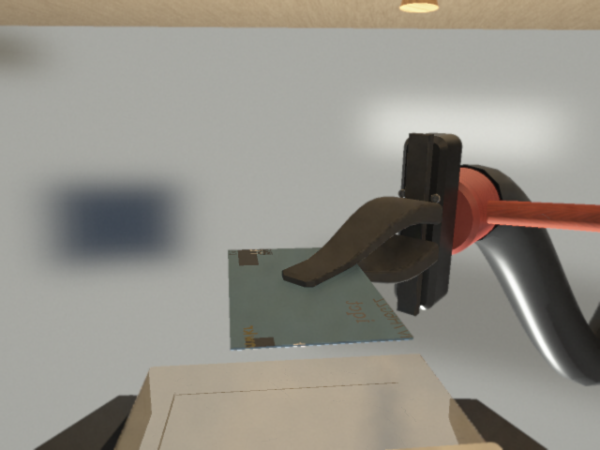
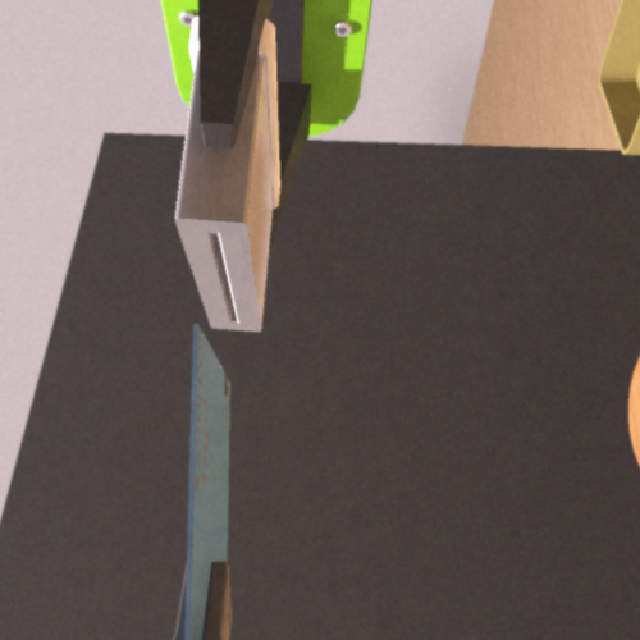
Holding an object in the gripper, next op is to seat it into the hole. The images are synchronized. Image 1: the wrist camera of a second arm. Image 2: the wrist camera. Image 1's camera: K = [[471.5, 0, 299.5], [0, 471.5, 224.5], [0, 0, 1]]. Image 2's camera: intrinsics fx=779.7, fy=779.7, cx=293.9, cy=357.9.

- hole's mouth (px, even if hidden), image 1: (289, 384)
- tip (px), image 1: (324, 343)
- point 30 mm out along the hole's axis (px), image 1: (281, 333)
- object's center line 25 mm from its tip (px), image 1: (309, 306)
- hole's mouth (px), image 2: (225, 285)
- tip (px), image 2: (215, 357)
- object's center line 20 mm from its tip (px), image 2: (212, 457)
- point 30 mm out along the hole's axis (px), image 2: (211, 418)
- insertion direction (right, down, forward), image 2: [0.08, -0.96, 0.26]
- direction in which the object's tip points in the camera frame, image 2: [0.00, -0.98, 0.21]
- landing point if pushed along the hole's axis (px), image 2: (224, 265)
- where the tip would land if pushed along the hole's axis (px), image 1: (336, 379)
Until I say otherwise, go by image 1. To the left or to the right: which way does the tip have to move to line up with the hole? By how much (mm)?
12 mm left
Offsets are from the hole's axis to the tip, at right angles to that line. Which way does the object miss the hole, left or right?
right
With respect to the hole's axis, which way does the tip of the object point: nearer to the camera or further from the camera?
further
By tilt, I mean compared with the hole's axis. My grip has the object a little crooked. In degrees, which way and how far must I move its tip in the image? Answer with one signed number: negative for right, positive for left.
2°
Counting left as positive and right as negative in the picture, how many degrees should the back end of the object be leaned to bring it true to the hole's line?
-2°
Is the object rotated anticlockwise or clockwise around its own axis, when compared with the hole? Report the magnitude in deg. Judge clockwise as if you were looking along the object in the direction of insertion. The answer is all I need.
1° anticlockwise
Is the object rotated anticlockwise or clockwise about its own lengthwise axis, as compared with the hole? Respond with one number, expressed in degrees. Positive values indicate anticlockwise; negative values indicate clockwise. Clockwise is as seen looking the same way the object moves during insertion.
+1
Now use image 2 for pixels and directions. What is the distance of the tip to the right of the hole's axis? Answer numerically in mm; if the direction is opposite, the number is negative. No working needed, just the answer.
-1
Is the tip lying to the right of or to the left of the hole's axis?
left
